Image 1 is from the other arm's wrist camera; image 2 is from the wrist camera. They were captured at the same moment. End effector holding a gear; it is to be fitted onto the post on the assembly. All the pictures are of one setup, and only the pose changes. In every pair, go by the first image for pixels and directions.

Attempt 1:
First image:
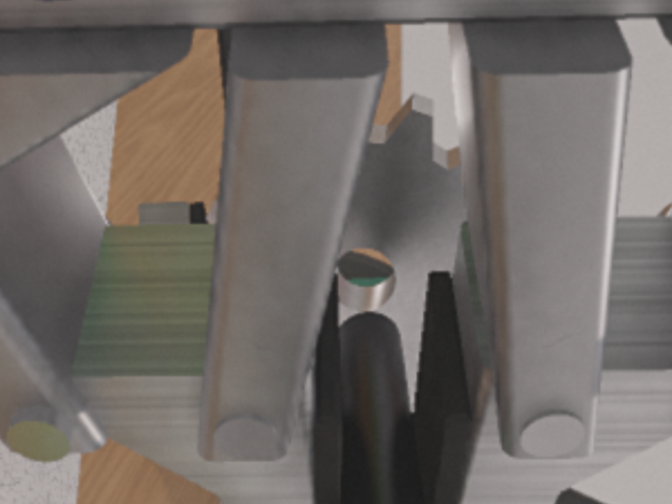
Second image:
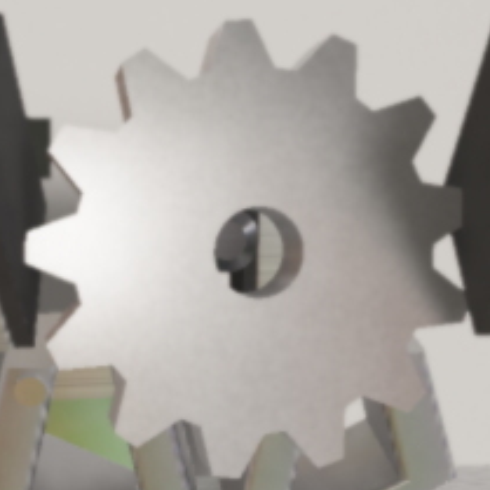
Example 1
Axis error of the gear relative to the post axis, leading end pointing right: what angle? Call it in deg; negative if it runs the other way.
-6
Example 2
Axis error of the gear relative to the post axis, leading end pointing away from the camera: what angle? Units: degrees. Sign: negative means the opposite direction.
-3
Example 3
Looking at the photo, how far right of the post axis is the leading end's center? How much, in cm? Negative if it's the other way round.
0.00
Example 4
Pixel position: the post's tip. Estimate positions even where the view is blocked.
(367, 334)

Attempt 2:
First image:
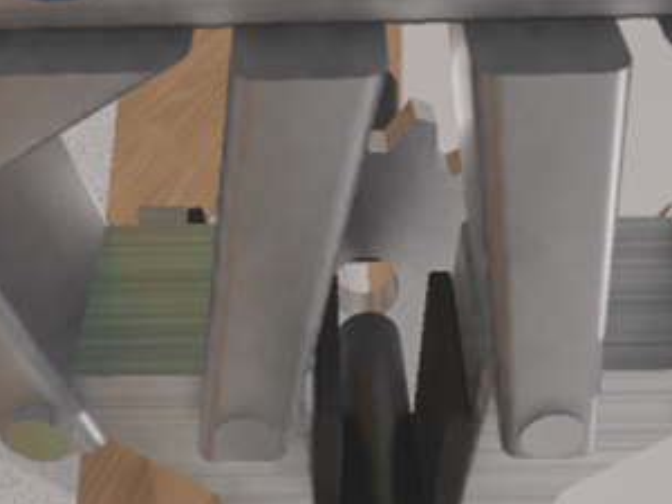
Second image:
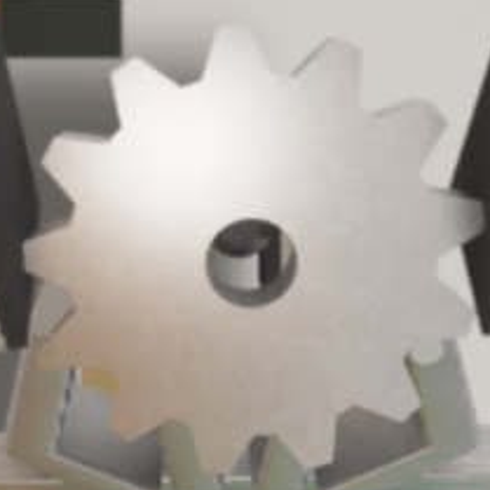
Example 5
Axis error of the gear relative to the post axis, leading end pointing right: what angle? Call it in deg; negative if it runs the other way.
0
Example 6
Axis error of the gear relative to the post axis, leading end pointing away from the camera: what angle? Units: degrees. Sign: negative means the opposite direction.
0
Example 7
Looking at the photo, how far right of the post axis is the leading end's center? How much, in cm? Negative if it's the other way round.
0.03
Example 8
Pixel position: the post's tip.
(367, 334)

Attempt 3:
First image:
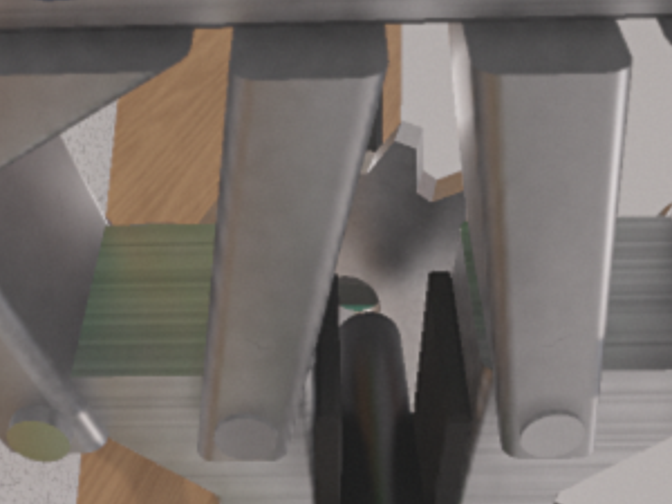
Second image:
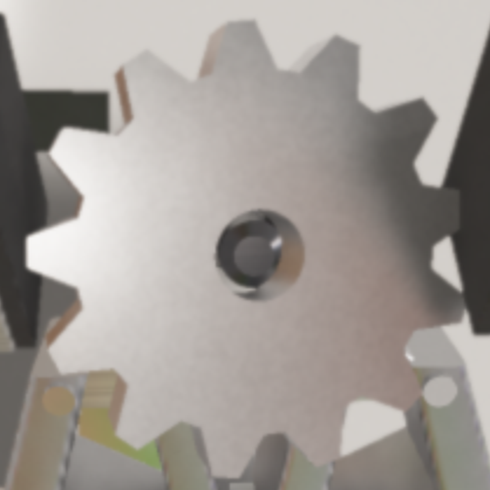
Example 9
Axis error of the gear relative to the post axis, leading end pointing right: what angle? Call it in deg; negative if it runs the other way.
-11
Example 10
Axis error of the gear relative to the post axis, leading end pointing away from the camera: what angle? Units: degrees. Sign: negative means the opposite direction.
-2
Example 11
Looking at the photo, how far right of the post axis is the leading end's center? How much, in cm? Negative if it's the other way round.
-0.22
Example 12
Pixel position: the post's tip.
(367, 334)
